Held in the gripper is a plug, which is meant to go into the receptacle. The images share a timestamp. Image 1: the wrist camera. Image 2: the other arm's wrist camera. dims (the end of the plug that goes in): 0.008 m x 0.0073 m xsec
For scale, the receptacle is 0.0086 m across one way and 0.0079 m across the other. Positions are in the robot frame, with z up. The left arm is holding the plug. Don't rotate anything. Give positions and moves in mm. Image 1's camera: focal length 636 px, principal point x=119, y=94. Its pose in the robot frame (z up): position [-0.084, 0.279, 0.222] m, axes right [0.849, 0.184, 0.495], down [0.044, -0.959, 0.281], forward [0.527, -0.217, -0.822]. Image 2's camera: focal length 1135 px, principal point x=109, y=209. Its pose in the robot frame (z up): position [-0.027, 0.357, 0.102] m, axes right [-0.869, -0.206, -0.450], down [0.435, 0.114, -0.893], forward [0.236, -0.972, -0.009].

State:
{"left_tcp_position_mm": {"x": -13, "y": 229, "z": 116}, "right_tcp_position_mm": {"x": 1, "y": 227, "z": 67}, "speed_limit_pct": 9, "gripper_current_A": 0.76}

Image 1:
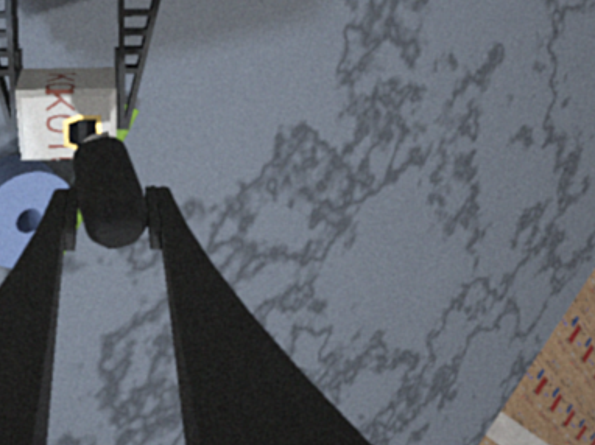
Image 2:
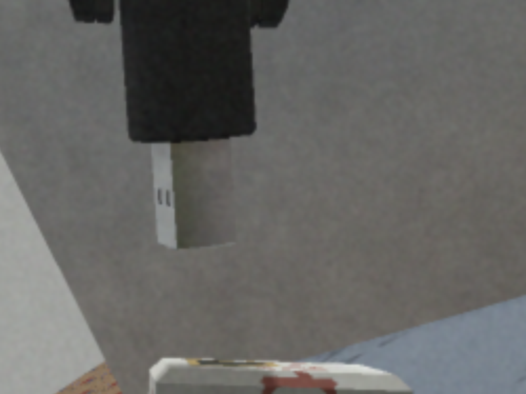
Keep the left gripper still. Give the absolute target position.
{"x": -13, "y": 229, "z": 116}
